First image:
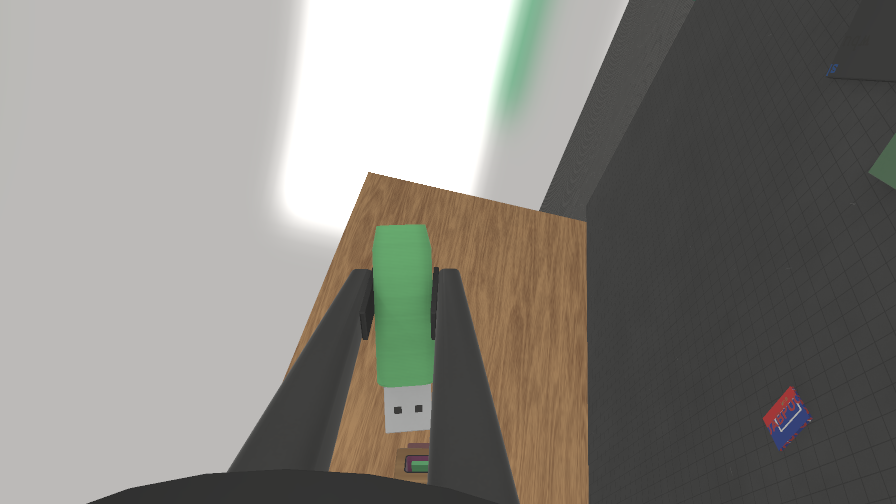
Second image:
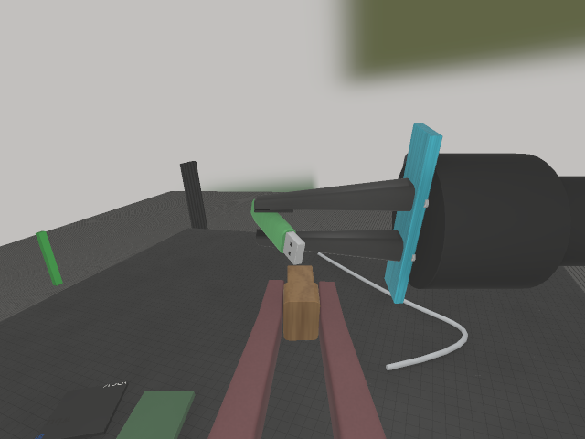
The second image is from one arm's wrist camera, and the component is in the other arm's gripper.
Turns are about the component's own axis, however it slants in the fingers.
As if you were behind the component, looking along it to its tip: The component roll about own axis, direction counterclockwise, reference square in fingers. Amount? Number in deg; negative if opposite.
9
